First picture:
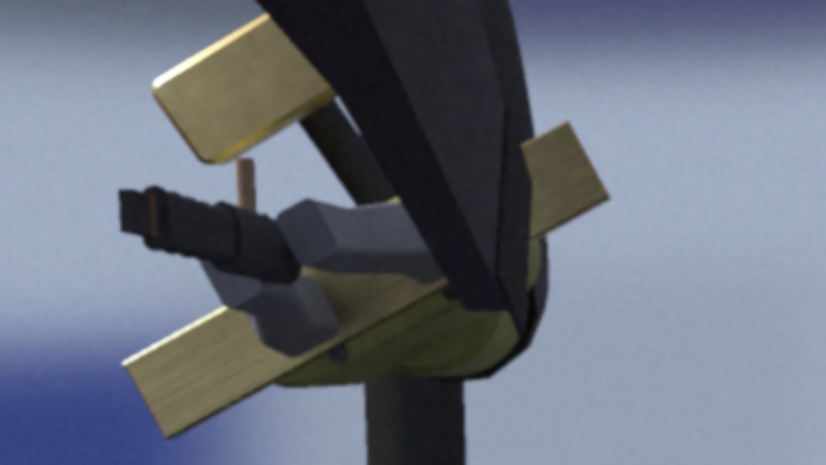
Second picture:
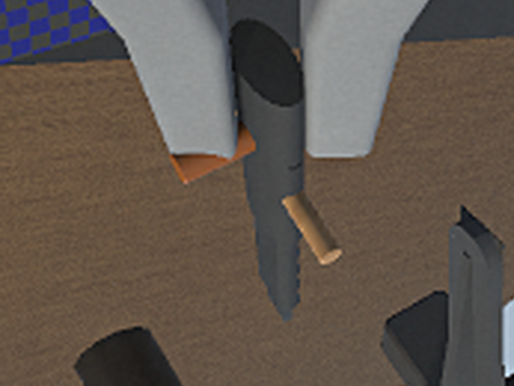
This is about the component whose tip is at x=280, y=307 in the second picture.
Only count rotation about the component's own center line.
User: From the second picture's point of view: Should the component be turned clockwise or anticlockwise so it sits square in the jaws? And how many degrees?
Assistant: Clockwise, 27°
